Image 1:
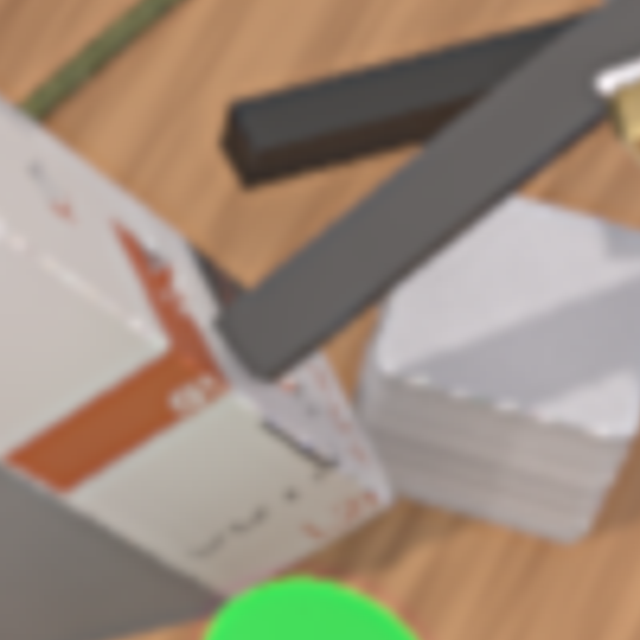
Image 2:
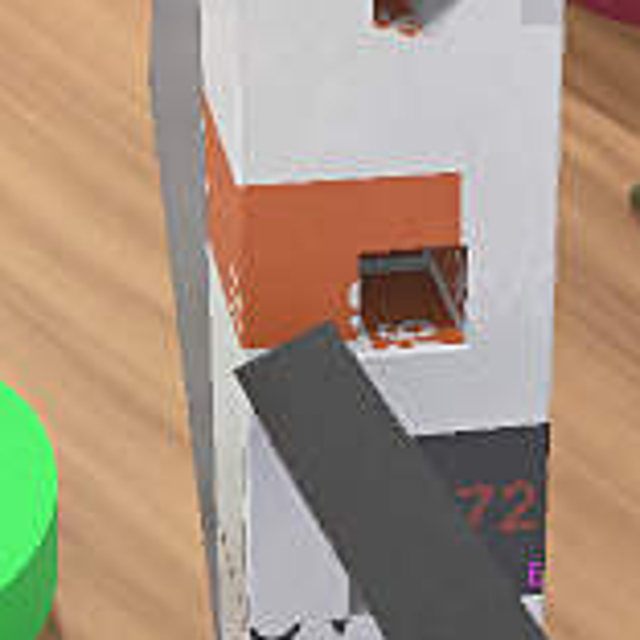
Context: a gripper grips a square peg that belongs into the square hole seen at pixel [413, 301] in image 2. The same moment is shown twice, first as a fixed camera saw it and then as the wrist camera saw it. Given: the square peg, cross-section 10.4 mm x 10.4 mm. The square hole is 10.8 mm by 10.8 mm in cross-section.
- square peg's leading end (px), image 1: [240, 355]
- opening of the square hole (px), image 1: [168, 278]
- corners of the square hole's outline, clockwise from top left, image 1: [134, 232], [172, 260], [203, 324], [165, 296]
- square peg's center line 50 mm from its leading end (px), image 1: [557, 100]
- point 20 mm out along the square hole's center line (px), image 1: [299, 192]
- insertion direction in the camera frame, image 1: [-0.75, 0.51, 0.41]
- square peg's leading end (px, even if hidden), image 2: [299, 382]
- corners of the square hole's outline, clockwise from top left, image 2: [358, 255], [468, 247], [466, 345], [359, 354]
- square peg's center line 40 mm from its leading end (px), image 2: [435, 597]
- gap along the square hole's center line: 2.4 mm
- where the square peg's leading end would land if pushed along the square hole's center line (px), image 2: [296, 371]
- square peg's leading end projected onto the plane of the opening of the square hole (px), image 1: [225, 365]
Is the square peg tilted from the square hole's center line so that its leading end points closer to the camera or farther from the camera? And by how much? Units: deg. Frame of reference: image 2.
closer, 3°
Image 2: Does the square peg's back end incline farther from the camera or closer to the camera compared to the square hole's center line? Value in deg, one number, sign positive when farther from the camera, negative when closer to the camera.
+3
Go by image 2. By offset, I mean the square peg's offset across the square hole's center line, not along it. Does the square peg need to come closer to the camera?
Yes.
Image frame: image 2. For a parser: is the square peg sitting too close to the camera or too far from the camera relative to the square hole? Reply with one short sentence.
It is too far from the camera.
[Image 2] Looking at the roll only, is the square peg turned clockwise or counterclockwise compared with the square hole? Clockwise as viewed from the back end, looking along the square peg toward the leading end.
counterclockwise
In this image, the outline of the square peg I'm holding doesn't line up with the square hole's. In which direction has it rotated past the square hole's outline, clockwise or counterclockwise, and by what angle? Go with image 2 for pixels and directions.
Counterclockwise, 22°.
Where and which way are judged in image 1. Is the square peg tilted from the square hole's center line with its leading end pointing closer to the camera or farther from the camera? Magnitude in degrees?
closer, 4°
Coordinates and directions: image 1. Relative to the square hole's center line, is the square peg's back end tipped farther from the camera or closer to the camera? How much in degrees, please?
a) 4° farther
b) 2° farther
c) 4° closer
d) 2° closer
a
